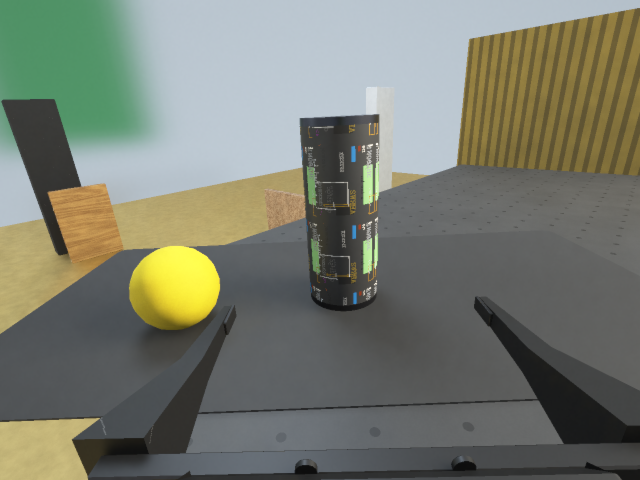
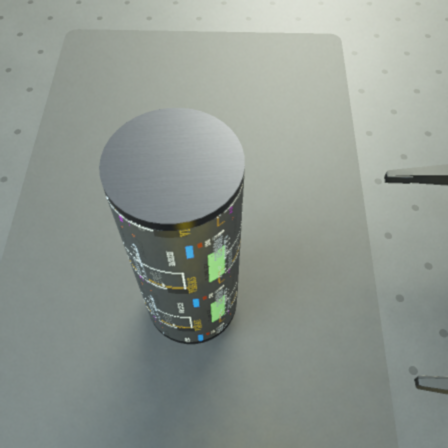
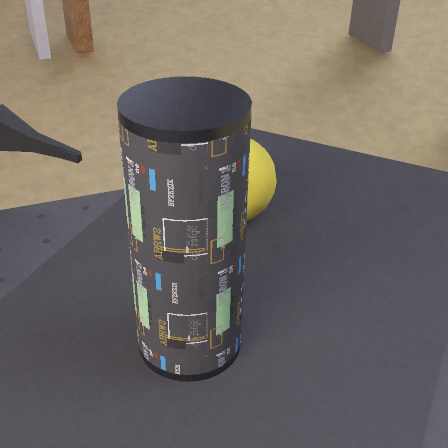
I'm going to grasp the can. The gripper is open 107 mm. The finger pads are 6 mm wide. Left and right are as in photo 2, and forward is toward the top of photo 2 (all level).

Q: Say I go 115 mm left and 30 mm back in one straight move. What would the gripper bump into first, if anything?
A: The can
